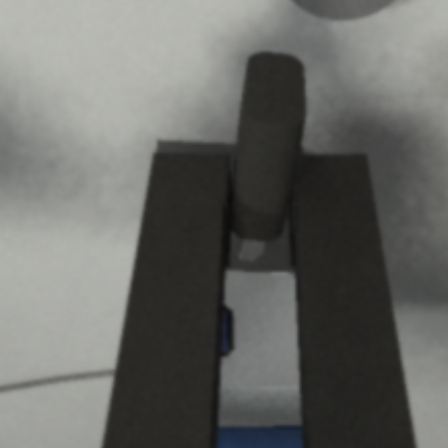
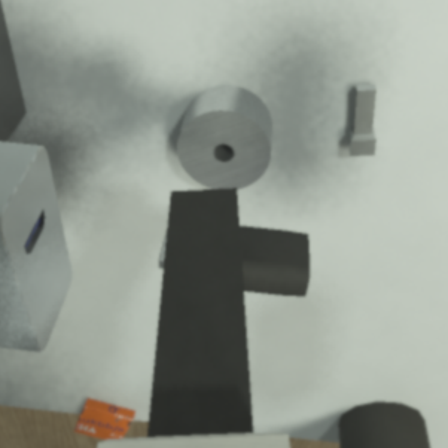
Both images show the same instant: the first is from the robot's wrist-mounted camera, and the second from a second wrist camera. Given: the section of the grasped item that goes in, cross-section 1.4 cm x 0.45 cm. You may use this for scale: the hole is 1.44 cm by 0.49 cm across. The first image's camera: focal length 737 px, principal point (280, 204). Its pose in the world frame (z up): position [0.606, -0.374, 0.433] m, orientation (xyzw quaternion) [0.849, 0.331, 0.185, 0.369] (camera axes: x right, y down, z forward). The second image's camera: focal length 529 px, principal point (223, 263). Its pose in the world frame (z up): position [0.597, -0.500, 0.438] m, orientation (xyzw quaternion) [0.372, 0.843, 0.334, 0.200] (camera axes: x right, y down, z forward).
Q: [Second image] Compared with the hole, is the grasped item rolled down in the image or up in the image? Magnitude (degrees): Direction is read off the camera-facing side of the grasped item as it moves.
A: up, 3°
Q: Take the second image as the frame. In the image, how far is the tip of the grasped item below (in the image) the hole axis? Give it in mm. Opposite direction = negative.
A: +0.6
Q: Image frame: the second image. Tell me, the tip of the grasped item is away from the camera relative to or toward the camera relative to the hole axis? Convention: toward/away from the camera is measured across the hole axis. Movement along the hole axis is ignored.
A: away
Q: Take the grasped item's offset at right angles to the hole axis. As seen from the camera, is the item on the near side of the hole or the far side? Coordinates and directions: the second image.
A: far
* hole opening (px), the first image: (223, 330)
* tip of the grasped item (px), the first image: (251, 233)
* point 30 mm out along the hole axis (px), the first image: (235, 250)
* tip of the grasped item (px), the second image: (162, 249)
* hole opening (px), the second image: (35, 233)
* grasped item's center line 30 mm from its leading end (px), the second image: (276, 261)
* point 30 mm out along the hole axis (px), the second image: (151, 245)
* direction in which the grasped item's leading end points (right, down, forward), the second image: [-0.99, -0.11, 0.02]
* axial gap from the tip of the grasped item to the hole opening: 32.4 mm
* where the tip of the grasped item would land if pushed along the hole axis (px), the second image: (41, 236)
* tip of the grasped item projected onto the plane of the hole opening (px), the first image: (237, 321)
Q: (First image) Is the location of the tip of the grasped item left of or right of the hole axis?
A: right
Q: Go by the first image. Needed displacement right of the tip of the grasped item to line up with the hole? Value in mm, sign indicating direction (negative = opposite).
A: -2.8
